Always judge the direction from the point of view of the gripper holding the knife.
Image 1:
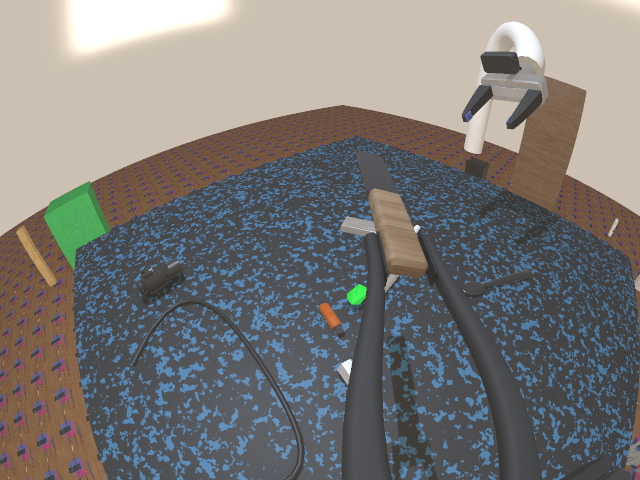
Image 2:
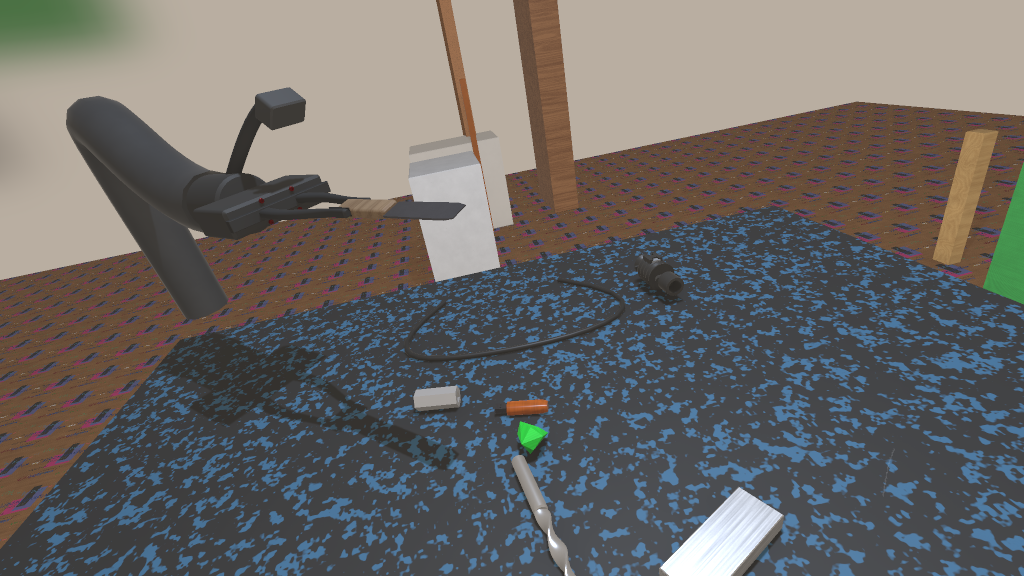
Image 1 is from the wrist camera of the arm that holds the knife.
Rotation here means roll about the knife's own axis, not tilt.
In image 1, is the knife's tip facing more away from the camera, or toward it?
away
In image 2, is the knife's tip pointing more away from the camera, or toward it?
toward
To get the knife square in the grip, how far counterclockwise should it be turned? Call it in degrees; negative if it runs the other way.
+12.3
